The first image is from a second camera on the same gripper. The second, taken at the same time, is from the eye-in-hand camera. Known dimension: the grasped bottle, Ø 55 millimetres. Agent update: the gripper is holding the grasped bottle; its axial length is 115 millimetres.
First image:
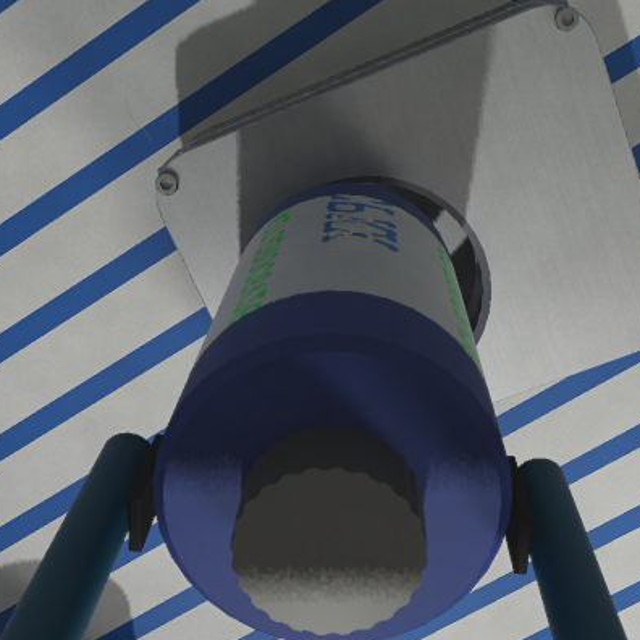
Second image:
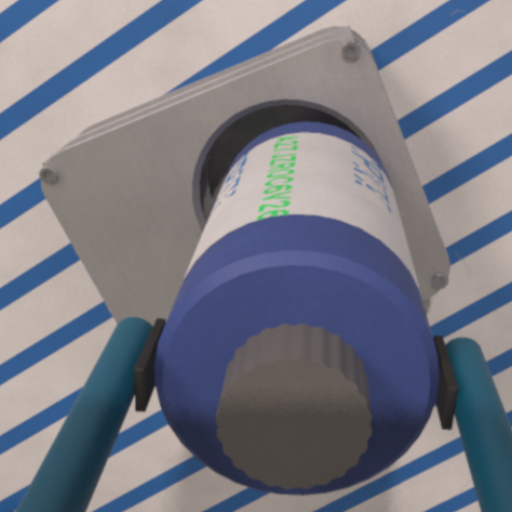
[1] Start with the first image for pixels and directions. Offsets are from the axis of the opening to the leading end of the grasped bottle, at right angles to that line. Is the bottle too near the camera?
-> Yes

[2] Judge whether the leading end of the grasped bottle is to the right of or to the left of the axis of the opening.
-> left

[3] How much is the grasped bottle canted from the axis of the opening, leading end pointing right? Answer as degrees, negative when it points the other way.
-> 0

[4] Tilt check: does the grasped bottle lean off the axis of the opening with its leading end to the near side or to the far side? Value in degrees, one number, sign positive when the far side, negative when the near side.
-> 0
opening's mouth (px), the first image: (369, 296)
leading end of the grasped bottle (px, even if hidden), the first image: (346, 286)
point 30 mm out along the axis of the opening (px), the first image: (369, 340)
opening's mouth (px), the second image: (289, 196)
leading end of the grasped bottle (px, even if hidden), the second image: (307, 204)
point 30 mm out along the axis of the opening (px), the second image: (284, 231)
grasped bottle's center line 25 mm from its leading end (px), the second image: (306, 233)
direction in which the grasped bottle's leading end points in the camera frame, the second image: [0.00, -0.35, 0.94]
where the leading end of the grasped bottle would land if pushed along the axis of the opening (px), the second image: (307, 204)
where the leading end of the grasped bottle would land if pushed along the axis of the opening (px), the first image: (346, 285)

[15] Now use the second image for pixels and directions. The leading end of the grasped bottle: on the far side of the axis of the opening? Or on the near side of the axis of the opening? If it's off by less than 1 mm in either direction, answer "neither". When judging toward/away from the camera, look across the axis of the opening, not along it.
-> far side

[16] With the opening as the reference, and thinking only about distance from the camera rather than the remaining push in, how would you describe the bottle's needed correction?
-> Closer to the camera

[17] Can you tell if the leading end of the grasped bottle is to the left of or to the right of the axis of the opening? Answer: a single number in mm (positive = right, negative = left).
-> 6.1

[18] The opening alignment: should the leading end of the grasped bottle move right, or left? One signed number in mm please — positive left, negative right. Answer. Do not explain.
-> 6.1
